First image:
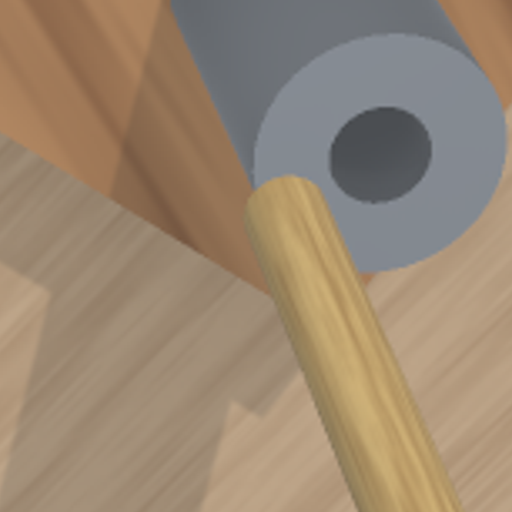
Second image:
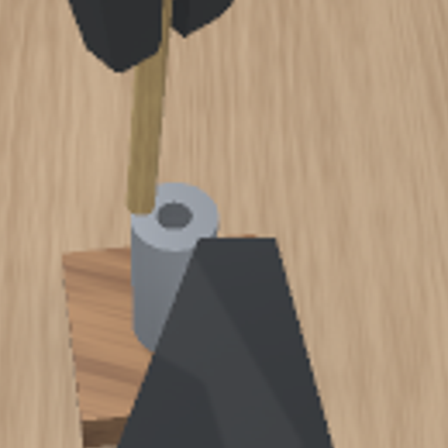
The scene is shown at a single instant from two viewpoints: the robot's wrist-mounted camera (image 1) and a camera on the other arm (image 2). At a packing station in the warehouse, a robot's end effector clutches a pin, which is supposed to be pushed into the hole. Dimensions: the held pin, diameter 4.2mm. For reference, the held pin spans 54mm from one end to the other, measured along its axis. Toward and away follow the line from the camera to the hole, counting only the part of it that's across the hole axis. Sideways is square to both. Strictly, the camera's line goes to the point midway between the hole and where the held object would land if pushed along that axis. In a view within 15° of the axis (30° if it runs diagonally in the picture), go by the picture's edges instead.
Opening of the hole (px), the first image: (380, 155)
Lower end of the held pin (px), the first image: (285, 214)
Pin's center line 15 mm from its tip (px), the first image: (346, 360)
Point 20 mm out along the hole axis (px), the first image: (469, 316)
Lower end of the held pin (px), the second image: (140, 204)
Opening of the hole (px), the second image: (174, 216)
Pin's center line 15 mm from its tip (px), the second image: (145, 138)
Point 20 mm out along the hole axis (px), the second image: (175, 125)
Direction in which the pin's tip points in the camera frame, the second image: [-0.08, 0.56, 0.82]
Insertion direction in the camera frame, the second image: [-0.03, 0.60, 0.80]
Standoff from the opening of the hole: 7.7 mm
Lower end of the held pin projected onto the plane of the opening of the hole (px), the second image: (141, 237)
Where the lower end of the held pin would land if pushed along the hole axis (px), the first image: (257, 155)

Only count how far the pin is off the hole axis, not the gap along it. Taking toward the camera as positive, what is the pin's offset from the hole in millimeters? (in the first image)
3.3 mm

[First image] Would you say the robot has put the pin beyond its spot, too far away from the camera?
No

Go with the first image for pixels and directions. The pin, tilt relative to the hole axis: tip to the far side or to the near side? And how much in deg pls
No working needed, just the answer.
4° to the near side
